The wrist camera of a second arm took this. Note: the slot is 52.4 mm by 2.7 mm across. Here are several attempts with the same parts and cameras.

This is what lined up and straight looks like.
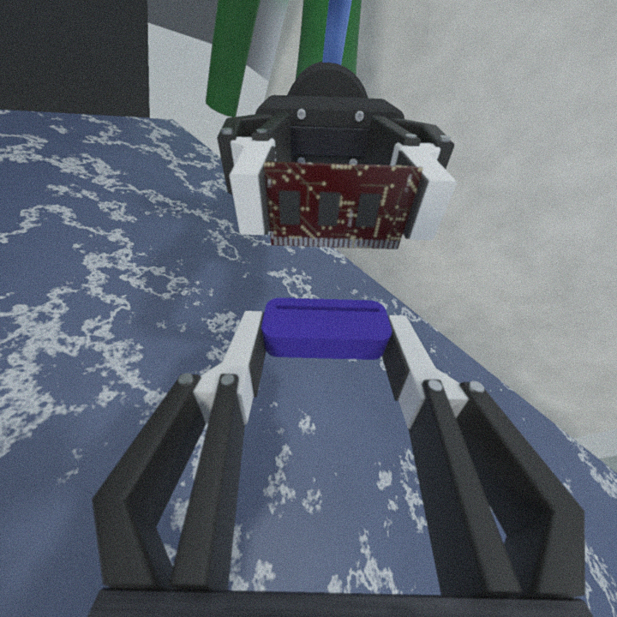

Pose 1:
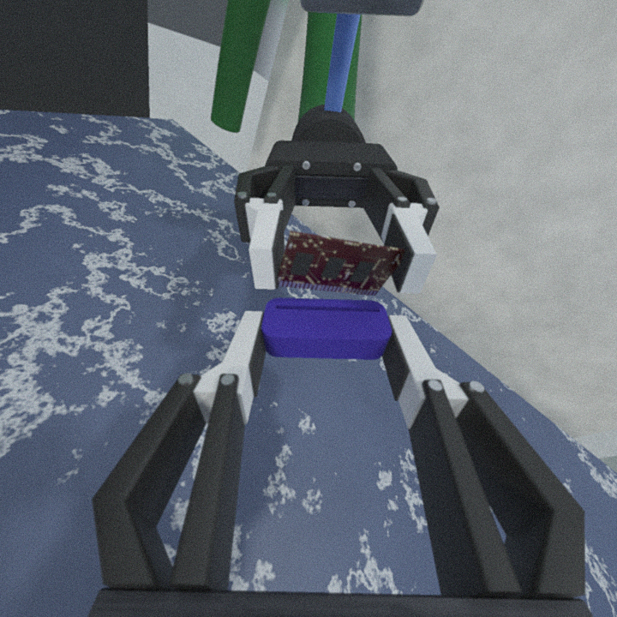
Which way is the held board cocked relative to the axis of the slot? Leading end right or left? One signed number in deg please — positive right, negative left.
-16

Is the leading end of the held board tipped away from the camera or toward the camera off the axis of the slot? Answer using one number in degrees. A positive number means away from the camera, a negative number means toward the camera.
+6

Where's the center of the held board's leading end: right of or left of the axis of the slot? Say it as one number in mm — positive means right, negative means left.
-0.8

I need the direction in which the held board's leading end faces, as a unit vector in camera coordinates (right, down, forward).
[-0.28, 0.58, 0.77]

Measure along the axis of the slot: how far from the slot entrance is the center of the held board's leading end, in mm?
9.7 mm

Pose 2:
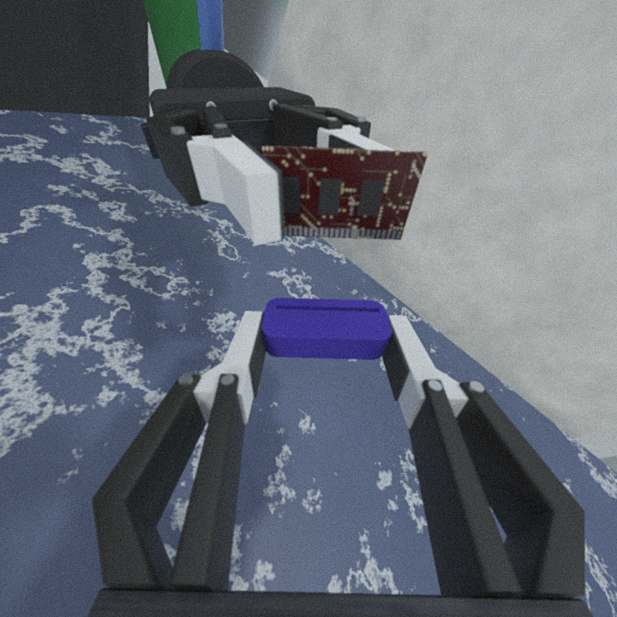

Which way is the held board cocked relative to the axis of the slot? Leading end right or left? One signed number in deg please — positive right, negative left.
0

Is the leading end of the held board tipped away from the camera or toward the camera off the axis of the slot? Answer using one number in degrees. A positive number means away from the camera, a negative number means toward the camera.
0

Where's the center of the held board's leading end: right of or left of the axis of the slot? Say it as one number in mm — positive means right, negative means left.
-0.1

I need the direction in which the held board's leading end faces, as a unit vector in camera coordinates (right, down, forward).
[-0.03, 0.70, 0.71]

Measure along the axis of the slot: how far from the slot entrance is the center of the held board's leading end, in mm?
40.0 mm

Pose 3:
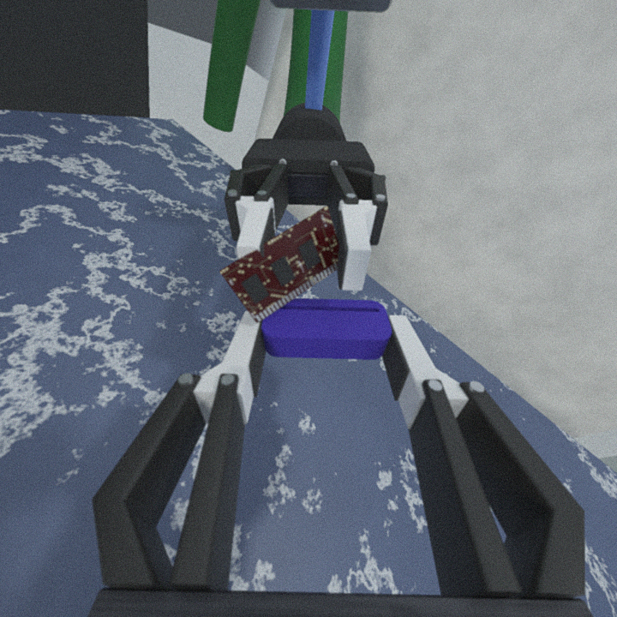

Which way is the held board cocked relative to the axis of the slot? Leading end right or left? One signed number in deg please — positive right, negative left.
+22

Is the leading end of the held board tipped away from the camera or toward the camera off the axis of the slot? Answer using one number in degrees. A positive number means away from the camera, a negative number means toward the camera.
-1

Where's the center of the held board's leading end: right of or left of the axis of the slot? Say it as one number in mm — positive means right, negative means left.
-13.0

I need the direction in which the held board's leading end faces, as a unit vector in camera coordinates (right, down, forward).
[0.34, 0.69, 0.64]

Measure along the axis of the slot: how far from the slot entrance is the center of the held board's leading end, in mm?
10.3 mm

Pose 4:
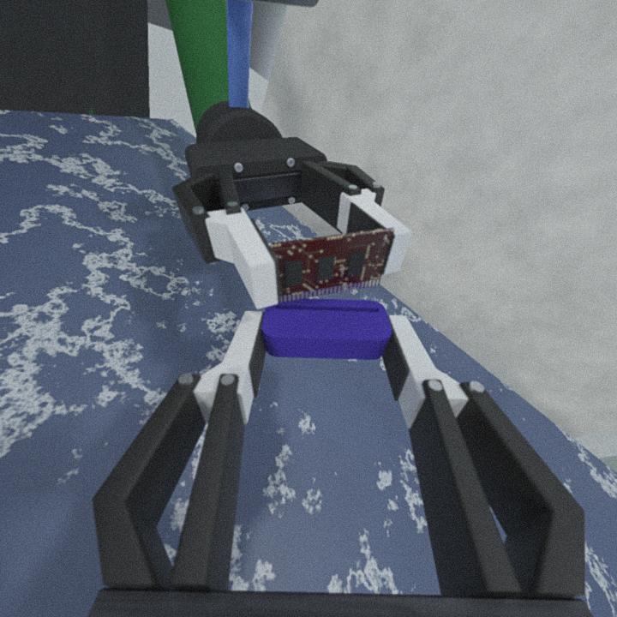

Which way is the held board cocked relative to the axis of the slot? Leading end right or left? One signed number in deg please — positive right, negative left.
0

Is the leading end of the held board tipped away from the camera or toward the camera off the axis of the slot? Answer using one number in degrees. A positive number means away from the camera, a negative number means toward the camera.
0

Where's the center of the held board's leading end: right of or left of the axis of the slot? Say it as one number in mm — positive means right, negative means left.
+0.1

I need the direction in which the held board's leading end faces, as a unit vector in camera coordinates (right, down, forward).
[-0.03, 0.70, 0.71]

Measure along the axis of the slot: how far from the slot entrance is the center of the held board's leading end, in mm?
10.5 mm

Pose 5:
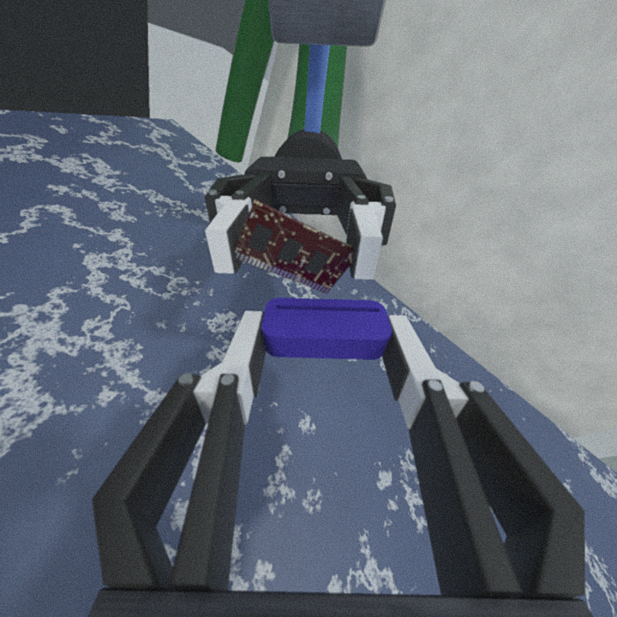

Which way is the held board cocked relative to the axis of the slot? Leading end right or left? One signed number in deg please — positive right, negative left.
-27

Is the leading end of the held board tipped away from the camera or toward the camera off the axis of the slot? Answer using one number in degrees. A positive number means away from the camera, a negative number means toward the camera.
+1

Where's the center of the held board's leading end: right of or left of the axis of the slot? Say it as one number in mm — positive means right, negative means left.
-22.8

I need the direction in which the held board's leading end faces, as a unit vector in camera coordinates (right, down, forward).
[-0.48, 0.60, 0.64]

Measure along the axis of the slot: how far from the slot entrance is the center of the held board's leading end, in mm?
11.7 mm

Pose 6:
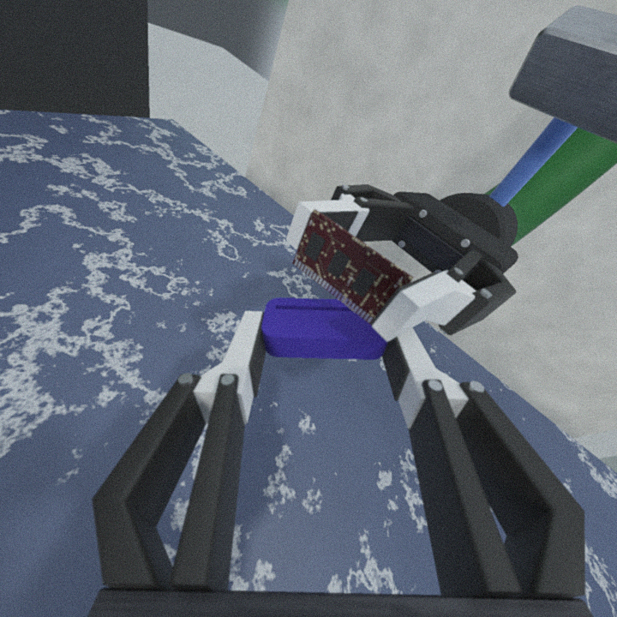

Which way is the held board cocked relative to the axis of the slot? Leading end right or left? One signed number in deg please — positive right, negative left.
-19

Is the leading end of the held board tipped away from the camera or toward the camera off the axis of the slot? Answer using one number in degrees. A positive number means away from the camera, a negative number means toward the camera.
-4

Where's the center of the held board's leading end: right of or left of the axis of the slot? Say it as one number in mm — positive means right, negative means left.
+1.1

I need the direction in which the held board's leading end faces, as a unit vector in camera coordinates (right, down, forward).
[-0.35, 0.67, 0.65]

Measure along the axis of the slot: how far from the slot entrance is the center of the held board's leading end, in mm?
7.9 mm

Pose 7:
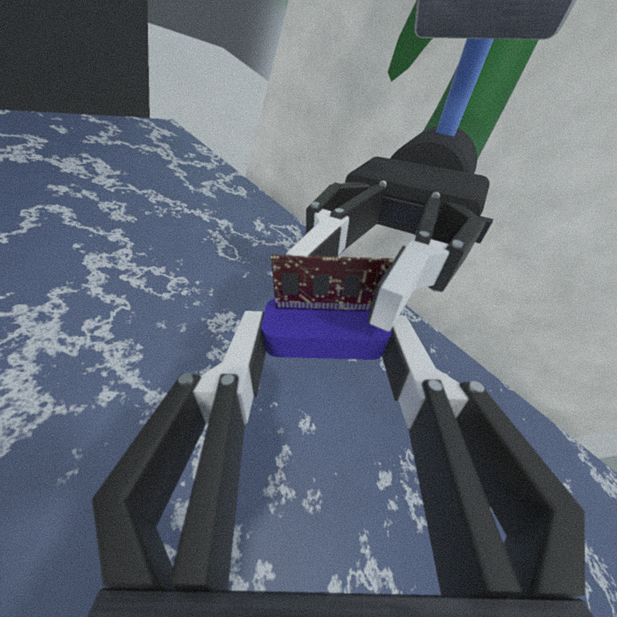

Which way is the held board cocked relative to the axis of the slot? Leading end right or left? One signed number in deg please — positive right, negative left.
0

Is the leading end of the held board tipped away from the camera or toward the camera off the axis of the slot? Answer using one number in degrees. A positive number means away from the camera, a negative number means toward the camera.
0

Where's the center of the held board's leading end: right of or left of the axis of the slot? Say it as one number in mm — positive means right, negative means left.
-0.5

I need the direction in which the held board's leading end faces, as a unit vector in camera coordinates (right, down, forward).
[-0.03, 0.70, 0.71]

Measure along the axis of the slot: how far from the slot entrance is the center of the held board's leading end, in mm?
0.4 mm
